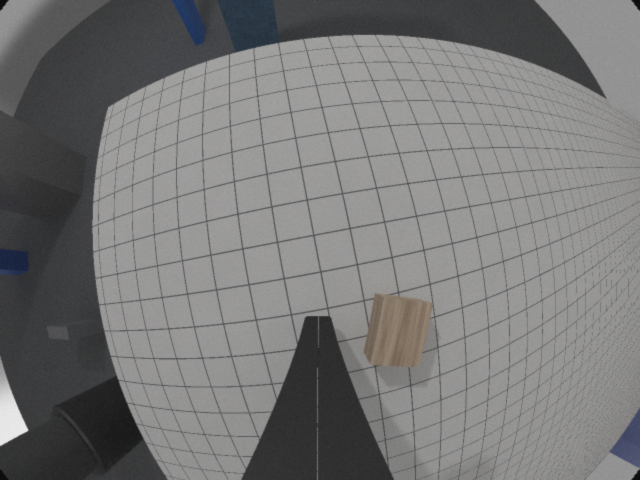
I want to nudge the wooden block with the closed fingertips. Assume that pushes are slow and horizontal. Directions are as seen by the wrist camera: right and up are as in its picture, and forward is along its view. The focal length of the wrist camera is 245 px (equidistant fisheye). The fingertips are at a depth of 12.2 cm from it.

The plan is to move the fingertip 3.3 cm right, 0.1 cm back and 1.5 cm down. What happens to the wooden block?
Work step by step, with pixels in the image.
The push goes from [318, 319] to [379, 344].
In the image, it goes mostly right.
The center of mass is at [396, 329].
The push's line passes below the center of mass.
Pushing right, below the center of mass, turns it counterclockwise.
Answer: It slides, and turns counterclockwise by about 35° (seen from above).

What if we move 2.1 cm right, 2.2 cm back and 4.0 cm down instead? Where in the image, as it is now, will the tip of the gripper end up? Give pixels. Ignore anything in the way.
[359, 404]

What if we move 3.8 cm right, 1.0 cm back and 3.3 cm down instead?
[390, 379]
